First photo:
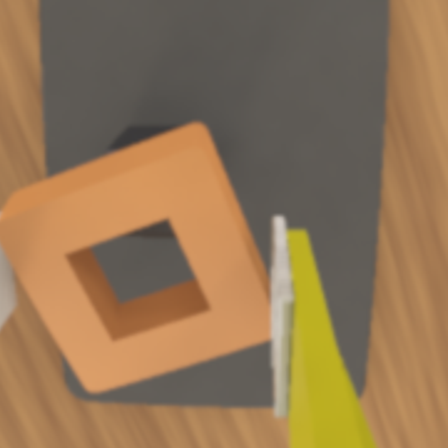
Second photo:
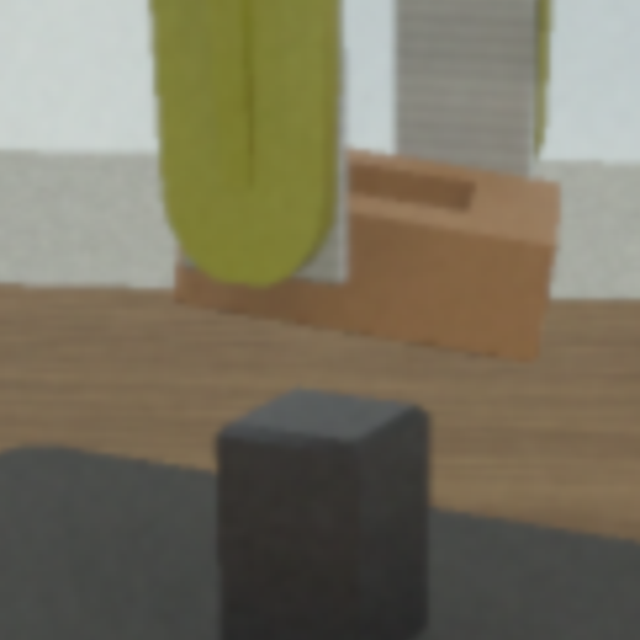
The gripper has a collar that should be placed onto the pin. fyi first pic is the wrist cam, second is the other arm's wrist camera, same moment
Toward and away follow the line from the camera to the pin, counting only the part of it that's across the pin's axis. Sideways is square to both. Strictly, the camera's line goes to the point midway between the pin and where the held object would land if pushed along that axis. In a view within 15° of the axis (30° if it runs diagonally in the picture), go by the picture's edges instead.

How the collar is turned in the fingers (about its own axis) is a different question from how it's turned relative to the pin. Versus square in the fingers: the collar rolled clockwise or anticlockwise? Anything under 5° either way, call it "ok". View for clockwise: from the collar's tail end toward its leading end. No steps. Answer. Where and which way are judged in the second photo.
Anticlockwise
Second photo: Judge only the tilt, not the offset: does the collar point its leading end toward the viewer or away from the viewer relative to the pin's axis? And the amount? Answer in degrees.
Away, 1°
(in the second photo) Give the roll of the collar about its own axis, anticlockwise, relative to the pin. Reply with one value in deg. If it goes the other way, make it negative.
+21
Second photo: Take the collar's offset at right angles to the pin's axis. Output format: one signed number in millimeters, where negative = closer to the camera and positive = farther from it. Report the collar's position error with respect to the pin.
-1.6
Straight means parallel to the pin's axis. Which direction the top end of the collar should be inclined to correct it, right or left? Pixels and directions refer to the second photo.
It should be inclined to the left.
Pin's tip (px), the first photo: (150, 196)
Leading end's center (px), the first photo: (144, 248)
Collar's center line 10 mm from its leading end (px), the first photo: (139, 280)
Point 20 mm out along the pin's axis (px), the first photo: (131, 235)
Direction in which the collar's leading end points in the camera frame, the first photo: [-0.04, -0.40, 0.92]
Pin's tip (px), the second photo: (324, 413)
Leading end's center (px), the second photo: (371, 292)
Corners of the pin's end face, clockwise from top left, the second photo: (229, 422), (297, 387), (416, 404), (353, 440)
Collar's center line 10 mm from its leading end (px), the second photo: (386, 190)
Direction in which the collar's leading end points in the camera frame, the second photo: [-0.15, 0.95, 0.27]
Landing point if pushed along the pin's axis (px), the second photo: (371, 417)
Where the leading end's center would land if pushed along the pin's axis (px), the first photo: (155, 223)
